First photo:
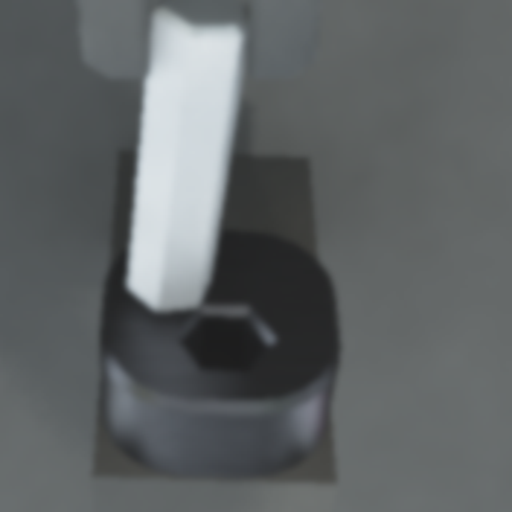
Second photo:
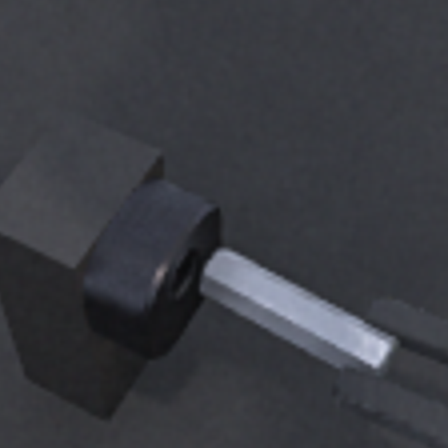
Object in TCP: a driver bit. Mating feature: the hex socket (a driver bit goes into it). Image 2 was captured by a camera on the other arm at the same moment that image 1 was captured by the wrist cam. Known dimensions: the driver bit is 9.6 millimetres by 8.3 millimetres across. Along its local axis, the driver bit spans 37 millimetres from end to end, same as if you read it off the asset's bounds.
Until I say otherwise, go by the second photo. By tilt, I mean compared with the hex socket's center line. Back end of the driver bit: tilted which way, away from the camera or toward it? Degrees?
Toward the camera, 2°

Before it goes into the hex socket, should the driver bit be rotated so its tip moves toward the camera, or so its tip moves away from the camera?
It should be rotated so its tip moves toward the camera.

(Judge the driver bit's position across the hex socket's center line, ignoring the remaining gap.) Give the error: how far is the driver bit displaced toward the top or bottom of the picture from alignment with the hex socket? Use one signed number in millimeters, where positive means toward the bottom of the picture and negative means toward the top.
-2.6 mm

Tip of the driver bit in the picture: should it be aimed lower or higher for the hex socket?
lower

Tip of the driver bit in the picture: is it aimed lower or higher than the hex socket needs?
higher

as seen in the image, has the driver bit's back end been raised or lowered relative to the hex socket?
it's been lowered.

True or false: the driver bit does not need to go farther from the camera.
True

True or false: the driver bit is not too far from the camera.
False

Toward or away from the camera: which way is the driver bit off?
Away from the camera
